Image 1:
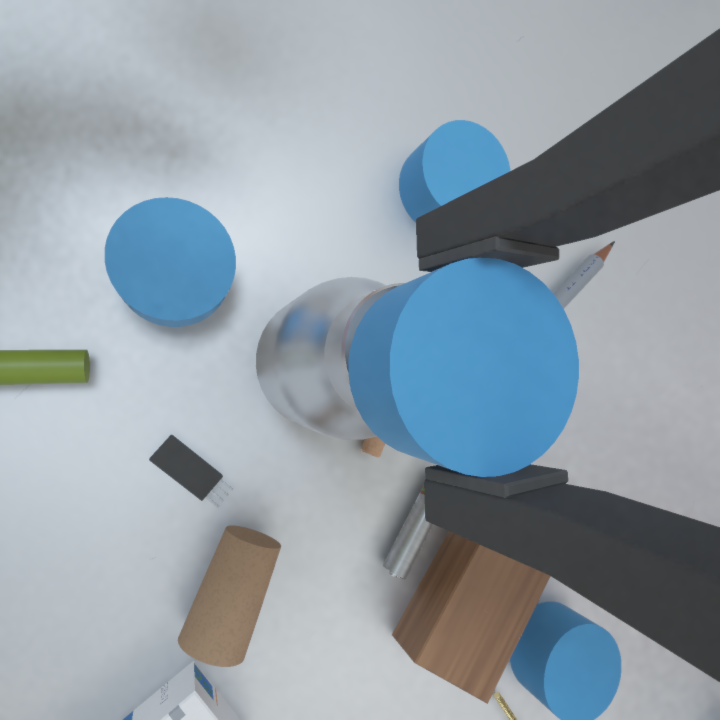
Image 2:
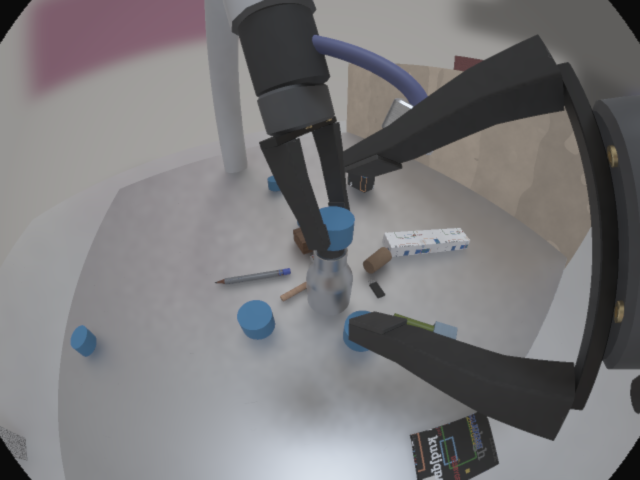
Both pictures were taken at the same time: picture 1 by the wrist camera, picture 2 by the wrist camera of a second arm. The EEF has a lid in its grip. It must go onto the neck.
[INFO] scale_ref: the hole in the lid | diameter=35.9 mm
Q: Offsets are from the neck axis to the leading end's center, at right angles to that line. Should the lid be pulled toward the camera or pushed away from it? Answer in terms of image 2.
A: pulled
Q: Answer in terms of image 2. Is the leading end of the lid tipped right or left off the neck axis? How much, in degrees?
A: 0 deg
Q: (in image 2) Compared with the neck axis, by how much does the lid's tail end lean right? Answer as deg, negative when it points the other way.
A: 0
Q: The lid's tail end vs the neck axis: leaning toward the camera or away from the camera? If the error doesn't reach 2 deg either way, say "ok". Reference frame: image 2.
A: ok
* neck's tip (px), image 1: (408, 351)
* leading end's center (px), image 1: (432, 368)
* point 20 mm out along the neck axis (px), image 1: (448, 347)
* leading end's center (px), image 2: (332, 237)
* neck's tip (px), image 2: (330, 248)
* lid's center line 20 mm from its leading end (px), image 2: (333, 220)
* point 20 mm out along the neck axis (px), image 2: (331, 233)
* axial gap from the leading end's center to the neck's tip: 12 mm
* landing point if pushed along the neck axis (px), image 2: (332, 246)
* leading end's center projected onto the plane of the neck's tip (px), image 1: (410, 369)
